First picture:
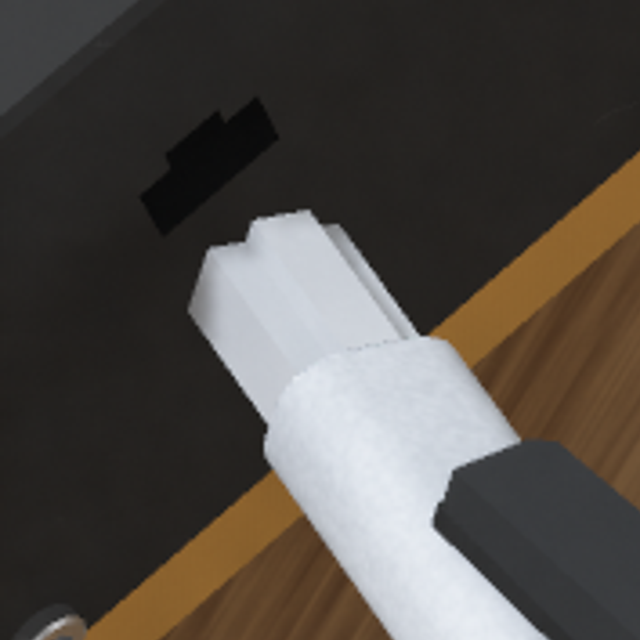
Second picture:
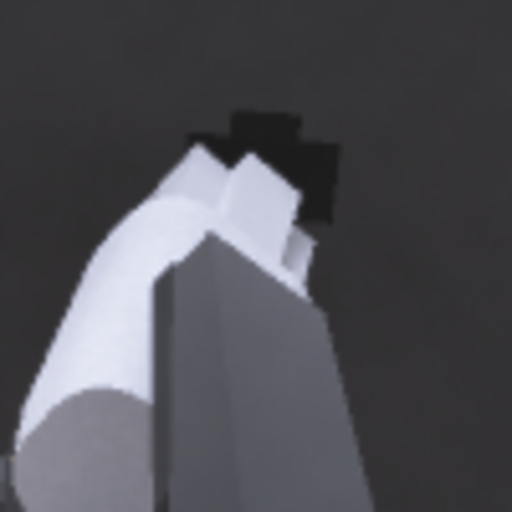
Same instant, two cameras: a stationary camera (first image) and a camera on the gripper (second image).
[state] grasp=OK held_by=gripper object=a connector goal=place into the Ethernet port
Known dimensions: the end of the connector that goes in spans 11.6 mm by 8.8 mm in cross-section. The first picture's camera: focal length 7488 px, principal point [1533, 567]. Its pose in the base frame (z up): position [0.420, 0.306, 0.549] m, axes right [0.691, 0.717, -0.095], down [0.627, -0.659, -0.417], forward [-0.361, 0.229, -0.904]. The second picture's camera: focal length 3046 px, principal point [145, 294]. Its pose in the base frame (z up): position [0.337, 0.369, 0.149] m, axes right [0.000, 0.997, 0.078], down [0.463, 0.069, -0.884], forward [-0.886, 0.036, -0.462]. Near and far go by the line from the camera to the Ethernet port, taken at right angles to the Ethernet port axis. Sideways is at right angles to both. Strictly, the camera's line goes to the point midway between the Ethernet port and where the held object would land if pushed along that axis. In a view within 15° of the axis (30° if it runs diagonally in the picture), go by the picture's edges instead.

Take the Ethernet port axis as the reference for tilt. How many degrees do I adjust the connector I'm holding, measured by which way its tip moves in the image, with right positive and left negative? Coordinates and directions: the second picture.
-8°

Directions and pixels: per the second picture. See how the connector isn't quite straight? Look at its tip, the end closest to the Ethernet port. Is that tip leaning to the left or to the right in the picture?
Right

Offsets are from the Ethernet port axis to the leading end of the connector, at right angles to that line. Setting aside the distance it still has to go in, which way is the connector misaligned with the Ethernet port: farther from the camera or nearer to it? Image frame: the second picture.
Nearer

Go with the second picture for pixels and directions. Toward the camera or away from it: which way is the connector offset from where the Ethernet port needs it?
Toward

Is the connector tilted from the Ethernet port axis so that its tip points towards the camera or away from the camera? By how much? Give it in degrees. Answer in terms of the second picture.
away, 5°

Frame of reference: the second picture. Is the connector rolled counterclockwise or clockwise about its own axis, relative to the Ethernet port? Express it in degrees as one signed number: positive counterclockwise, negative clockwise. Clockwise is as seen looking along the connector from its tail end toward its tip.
-35

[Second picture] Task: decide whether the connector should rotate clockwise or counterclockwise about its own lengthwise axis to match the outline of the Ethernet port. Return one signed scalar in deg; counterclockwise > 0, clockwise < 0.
35
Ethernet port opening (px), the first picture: [209, 166]
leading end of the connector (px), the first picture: [261, 265]
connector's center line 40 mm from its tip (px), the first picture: [520, 627]
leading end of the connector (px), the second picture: [228, 222]
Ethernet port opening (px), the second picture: [260, 178]
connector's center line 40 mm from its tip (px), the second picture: [148, 449]
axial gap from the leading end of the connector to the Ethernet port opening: 10 mm
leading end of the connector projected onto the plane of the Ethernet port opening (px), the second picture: [225, 165]
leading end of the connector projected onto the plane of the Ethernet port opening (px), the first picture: [179, 184]

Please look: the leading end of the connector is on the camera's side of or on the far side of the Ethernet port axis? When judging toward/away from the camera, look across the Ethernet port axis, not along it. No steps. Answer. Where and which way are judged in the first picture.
camera's side
